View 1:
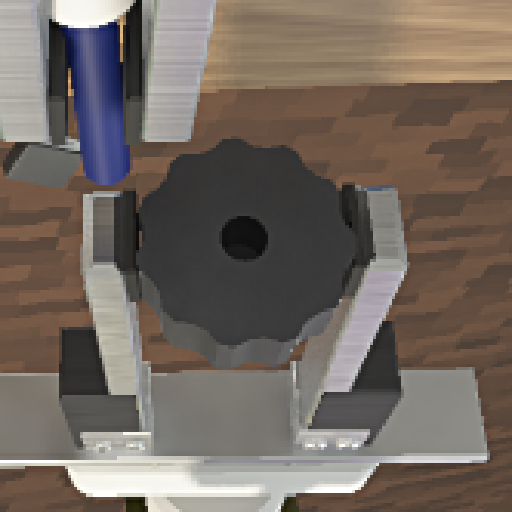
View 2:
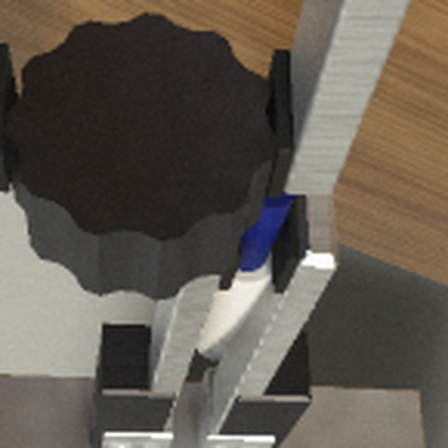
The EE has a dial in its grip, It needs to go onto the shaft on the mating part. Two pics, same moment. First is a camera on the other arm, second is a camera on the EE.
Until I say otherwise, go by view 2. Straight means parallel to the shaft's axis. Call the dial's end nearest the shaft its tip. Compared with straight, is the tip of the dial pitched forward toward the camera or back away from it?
The tip is pitched forward toward the camera.

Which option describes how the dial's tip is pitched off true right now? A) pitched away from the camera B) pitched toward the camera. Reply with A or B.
B

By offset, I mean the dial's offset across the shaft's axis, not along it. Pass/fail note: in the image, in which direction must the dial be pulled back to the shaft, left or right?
Right

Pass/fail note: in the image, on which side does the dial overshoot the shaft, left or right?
Left

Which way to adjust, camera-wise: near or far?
Far.
